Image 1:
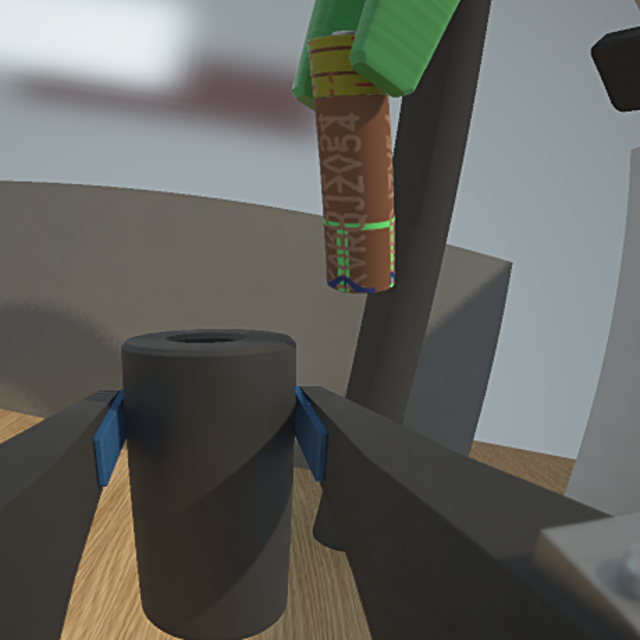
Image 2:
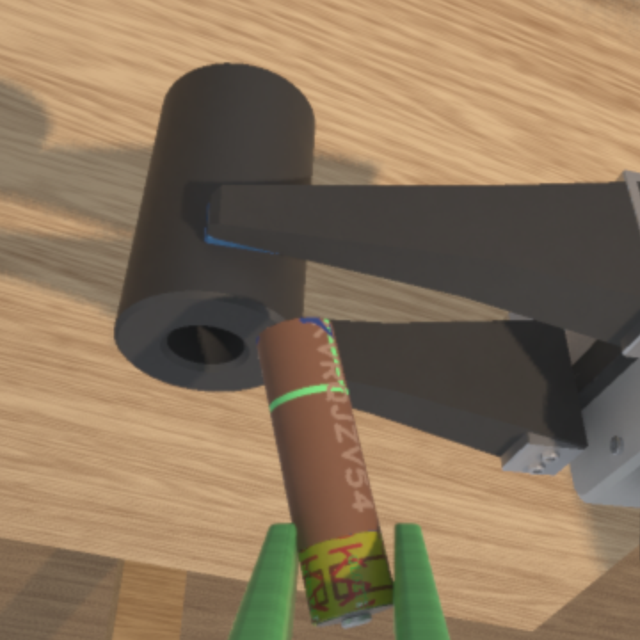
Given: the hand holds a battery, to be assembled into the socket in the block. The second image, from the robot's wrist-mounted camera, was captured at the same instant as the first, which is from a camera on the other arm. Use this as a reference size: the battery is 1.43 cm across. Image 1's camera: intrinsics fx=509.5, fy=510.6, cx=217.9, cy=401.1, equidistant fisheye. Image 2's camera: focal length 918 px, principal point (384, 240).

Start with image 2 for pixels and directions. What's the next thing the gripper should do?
Swing the battery's rear end 16 degrees to the left and 10 degrees toward the viewer, pivoting on its tip. Move the battery 17.0 mm to the left and 30.0 mm away from the viewer. Then push it straight in.
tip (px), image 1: (360, 283)
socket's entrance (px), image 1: (206, 337)
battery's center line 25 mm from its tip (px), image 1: (356, 163)
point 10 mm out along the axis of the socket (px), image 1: (205, 293)
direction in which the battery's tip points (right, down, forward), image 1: [0.12, 0.84, 0.52]
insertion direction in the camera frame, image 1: [0.02, 0.97, 0.24]
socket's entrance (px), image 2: (205, 349)
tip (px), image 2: (293, 332)
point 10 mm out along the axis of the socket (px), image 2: (199, 390)
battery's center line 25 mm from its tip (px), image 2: (322, 464)
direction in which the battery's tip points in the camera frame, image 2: [-0.24, -0.87, 0.43]
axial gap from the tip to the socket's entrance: 12.7 mm
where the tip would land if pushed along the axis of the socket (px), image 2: (297, 276)
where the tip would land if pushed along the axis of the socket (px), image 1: (359, 343)

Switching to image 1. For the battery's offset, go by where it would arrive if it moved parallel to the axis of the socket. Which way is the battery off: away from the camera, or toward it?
toward

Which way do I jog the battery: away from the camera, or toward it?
away
